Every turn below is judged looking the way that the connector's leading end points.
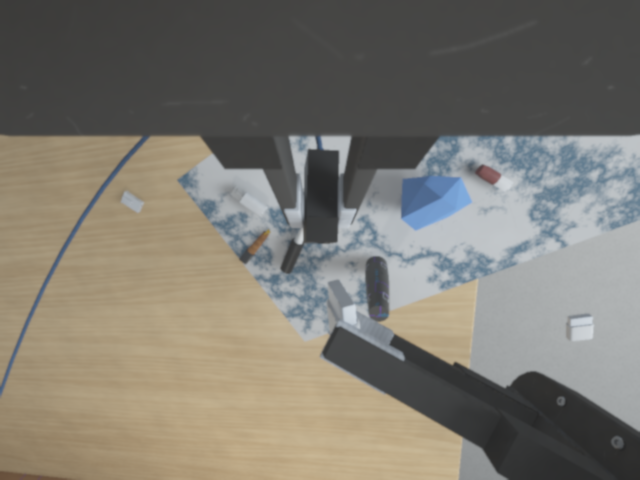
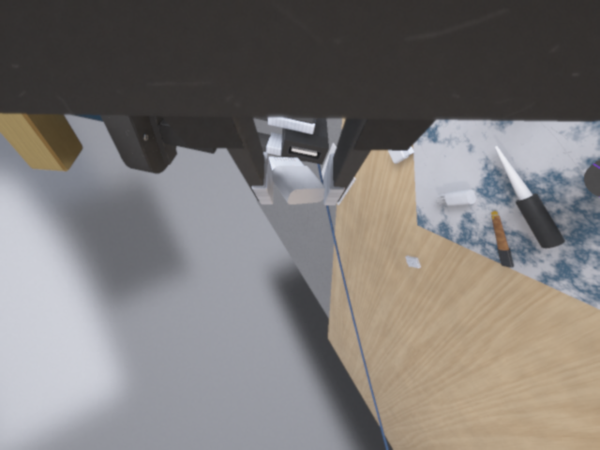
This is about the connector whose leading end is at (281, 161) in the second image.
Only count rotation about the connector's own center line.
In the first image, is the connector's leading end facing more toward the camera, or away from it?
Toward
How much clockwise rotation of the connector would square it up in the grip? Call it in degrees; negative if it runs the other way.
-21
